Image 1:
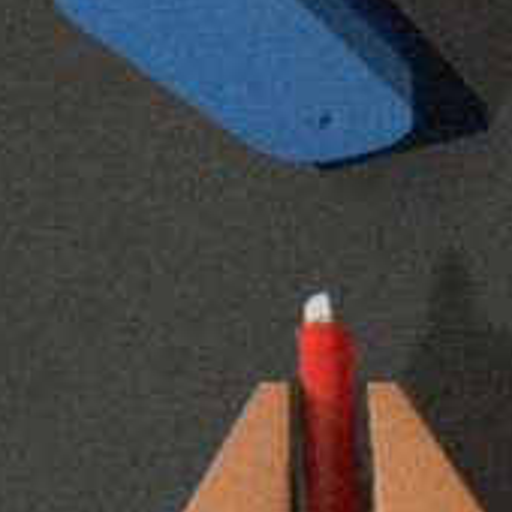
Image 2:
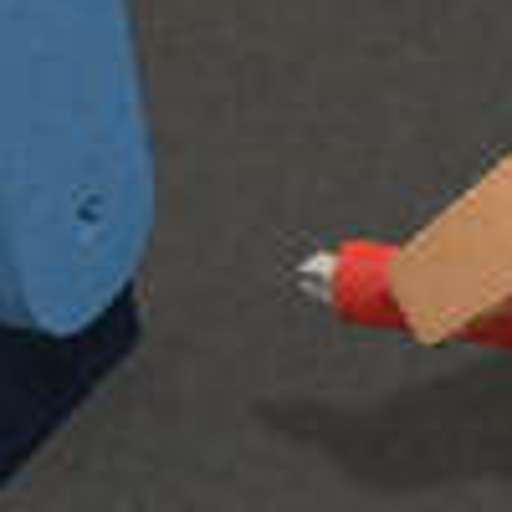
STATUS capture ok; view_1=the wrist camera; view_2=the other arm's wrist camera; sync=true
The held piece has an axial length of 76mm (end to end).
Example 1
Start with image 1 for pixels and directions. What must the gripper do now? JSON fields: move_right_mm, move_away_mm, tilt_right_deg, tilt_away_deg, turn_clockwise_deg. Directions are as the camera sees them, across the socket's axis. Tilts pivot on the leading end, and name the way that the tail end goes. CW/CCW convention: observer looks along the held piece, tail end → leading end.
{"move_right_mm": 0.8, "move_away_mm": -1.4, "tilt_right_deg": -2, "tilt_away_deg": 2, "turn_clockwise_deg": -3}
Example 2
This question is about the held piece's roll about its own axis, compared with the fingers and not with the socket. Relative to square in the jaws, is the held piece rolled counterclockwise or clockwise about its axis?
counterclockwise
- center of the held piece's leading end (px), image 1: (322, 297)
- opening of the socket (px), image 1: (326, 123)
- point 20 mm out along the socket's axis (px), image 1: (328, 254)
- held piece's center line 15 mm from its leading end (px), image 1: (327, 405)
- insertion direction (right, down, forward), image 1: [0.00, -0.94, 0.35]
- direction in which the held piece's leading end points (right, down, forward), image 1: [-0.03, -0.93, 0.38]
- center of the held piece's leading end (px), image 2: (302, 274)
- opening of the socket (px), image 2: (90, 218)
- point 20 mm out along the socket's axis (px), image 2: (259, 251)
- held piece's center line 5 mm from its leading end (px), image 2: (347, 281)
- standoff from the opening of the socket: 26 mm
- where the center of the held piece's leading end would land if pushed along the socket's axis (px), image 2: (85, 231)
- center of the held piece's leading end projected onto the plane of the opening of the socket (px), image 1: (321, 127)
